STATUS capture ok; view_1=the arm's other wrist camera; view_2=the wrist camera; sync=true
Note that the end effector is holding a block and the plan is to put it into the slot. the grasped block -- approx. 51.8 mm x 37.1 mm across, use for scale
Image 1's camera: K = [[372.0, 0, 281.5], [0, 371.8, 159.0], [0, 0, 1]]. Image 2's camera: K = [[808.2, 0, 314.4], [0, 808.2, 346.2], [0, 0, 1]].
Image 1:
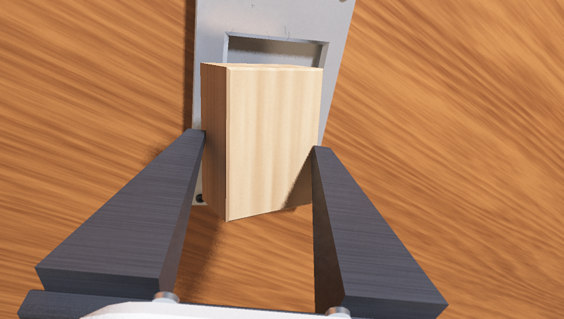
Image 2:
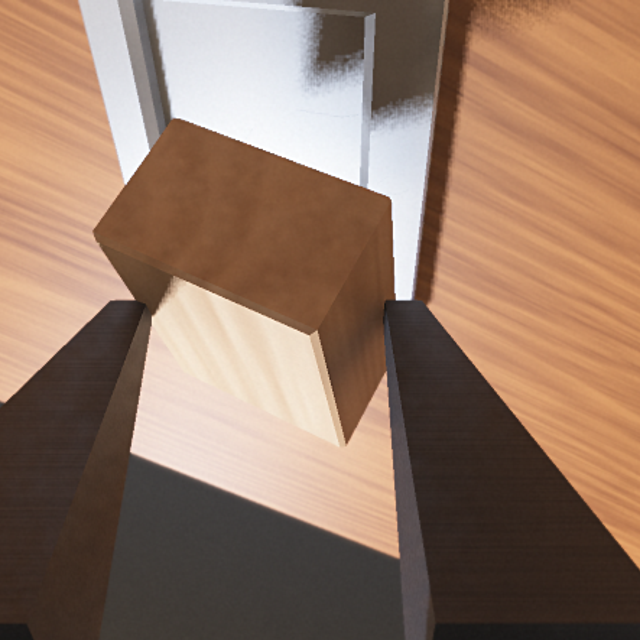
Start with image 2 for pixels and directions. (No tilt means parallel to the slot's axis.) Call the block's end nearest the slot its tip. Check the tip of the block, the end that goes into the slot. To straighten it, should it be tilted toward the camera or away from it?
Away from it
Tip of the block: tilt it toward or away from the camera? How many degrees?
Away, 21°
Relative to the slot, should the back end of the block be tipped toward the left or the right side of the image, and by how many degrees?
Toward the right side, 12 degrees
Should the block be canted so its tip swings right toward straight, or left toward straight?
Left
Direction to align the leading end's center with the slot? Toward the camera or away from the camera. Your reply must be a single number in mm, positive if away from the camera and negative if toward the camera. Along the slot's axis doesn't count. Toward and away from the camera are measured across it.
5
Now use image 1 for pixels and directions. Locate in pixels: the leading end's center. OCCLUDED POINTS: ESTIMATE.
(245, 130)
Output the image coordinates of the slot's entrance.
(269, 102)
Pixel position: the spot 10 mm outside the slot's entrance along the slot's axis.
(273, 111)
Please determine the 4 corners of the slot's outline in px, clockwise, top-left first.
(229, 36), (324, 46), (301, 154), (220, 153)
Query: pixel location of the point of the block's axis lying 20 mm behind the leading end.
(270, 142)
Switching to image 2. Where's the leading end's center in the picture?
(302, 244)
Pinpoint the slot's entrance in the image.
(255, 147)
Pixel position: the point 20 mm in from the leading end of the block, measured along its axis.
(245, 337)
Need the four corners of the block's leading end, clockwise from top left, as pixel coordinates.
(182, 119), (389, 196), (395, 342), (243, 276)
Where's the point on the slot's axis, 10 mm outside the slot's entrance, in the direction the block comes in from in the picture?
(243, 179)
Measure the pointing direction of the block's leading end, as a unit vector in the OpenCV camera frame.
[0.47, -0.82, 0.31]
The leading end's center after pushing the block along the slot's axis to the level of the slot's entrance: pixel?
(329, 151)
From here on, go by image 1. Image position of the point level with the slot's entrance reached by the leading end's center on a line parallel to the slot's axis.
(237, 102)
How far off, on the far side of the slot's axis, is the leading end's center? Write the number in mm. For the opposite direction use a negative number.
-5
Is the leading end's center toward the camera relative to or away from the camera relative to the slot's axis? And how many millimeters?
Toward, 5 mm
